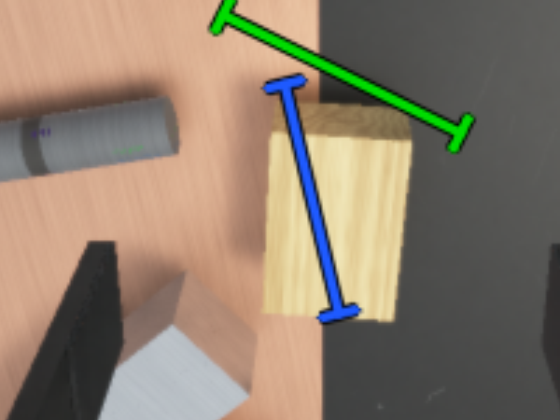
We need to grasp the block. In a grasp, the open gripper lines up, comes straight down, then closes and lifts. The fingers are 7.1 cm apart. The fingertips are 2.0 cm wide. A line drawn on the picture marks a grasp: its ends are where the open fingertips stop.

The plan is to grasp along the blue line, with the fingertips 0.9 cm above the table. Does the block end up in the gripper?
Yes.
